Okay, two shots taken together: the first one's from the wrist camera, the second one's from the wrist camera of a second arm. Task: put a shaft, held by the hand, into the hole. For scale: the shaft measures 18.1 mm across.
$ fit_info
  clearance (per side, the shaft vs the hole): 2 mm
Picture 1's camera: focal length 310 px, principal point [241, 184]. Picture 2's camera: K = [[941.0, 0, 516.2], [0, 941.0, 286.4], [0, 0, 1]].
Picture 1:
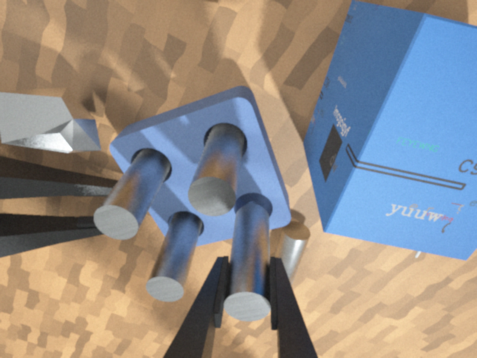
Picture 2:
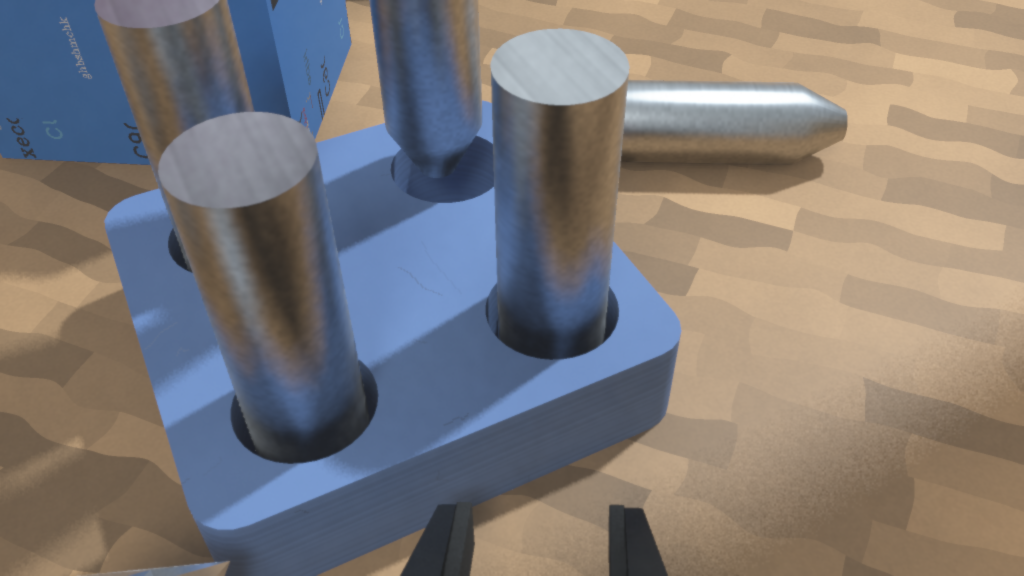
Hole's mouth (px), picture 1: [253, 208]
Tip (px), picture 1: [252, 206]
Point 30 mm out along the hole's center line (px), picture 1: [251, 246]
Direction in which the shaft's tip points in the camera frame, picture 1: [0.07, -0.54, 0.84]
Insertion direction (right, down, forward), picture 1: [0.07, -0.54, 0.84]
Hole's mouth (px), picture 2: [447, 165]
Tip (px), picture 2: [437, 166]
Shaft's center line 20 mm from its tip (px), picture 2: [430, 77]
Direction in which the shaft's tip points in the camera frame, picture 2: [0.01, 0.70, 0.71]
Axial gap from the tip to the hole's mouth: 0 mm
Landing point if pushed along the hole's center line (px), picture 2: [437, 167]
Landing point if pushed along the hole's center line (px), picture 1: [253, 205]

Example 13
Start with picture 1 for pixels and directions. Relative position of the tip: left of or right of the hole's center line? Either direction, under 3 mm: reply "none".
none
